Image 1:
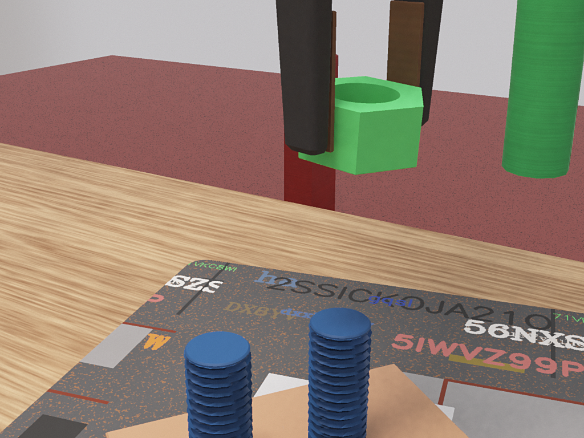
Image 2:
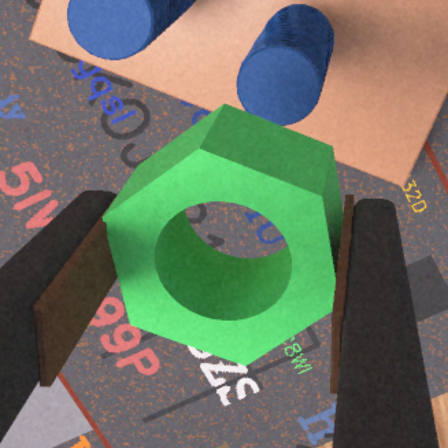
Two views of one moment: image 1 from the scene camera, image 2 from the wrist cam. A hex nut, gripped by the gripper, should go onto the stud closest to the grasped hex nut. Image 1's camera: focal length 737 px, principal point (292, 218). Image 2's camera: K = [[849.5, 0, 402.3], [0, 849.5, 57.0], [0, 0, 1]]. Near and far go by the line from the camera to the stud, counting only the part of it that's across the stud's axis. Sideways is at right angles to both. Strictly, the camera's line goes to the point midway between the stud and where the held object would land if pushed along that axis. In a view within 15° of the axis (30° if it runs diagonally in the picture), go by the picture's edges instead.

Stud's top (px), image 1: (340, 321)
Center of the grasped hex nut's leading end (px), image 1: (358, 151)
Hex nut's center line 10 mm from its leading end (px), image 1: (361, 117)
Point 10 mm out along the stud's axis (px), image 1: (341, 292)
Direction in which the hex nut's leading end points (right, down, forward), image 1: [-0.03, 0.90, 0.43]
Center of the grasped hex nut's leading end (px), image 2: (245, 205)
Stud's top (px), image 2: (278, 86)
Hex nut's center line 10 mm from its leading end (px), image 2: (233, 237)
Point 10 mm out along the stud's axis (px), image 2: (272, 100)
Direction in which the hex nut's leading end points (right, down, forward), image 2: [0.02, -0.33, 0.94]
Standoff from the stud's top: 55.4 mm
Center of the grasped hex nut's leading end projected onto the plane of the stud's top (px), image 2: (284, 102)
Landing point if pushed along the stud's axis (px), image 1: (352, 324)
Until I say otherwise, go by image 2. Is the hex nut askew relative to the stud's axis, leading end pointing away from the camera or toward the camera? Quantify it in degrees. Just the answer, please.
5 deg toward
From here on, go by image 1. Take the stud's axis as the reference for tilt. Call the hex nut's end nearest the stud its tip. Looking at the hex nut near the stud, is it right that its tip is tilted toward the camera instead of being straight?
No
